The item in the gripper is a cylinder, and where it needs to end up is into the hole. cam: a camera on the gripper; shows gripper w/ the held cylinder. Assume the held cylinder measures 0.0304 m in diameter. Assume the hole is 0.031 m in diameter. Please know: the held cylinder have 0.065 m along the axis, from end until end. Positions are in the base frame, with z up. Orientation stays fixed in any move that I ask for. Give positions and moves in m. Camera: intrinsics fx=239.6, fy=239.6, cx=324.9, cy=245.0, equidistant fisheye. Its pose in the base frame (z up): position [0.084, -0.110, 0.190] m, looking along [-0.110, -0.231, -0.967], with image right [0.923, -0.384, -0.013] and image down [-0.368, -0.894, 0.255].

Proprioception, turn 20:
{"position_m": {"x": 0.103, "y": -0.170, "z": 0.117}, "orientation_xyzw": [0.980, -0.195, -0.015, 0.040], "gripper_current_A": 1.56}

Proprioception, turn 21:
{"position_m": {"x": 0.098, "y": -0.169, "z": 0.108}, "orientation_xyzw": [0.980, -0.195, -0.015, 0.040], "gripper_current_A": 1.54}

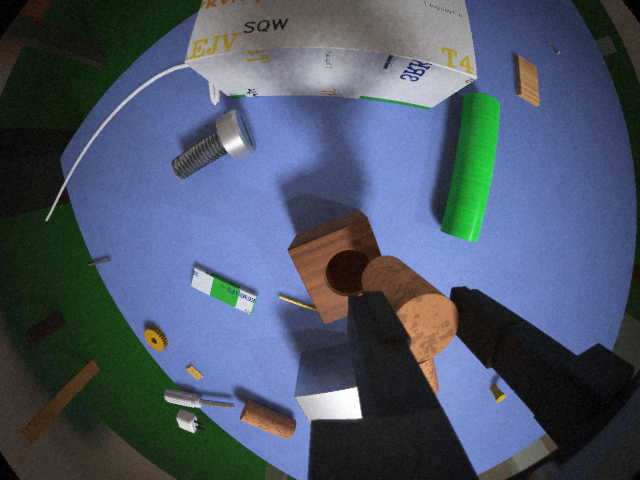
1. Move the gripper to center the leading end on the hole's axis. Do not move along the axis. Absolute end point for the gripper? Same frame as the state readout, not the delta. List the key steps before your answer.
Now at {"x": 0.098, "y": -0.169, "z": 0.108}
Move by {"x": -0.020, "y": 0.009, "z": 0.000}
x: 0.098 - 0.020 = 0.078
y: -0.169 + 0.009 = -0.160
z: 0.108 + 0.000 = 0.108
So: {"x": 0.078, "y": -0.160, "z": 0.108}
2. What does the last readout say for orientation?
[0.980, -0.195, -0.015, 0.040]
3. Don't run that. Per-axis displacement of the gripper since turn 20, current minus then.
{"x": -0.005, "y": 0.001, "z": -0.009}
